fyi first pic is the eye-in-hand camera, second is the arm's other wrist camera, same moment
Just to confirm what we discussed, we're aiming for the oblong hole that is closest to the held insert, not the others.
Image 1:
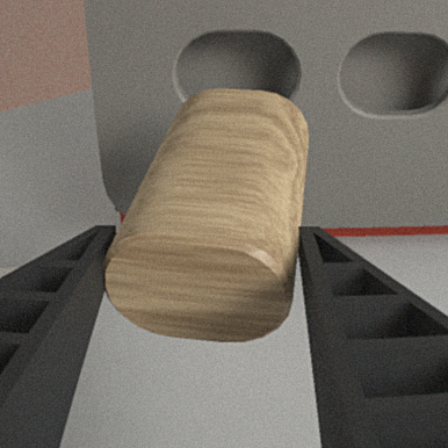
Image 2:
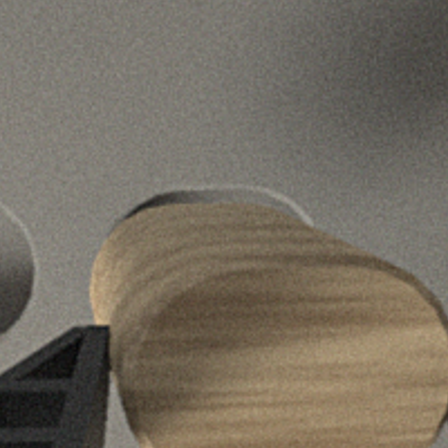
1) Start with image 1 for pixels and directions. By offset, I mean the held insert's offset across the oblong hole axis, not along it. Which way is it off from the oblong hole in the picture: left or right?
Right
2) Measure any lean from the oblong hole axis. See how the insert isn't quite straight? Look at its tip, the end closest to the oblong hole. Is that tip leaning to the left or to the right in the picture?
Right
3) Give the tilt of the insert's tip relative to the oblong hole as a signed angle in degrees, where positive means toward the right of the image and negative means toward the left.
+7°
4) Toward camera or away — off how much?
2.1 mm away from the camera.
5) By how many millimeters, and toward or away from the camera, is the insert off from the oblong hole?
2.1 mm away from the camera.
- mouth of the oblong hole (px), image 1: [236, 75]
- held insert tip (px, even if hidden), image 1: [241, 132]
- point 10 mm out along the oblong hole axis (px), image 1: [236, 88]
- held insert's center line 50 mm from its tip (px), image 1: [208, 242]
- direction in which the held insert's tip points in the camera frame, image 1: [0.13, -0.45, 0.88]
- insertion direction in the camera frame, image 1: [0.00, -0.45, 0.89]
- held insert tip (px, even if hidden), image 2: [207, 286]
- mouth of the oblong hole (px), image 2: [213, 268]
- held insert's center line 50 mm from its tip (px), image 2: [267, 350]
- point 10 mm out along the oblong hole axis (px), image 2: [214, 276]
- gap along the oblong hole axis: 35.4 mm
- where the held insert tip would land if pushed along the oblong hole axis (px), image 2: [204, 257]
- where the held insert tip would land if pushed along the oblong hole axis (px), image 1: [241, 81]
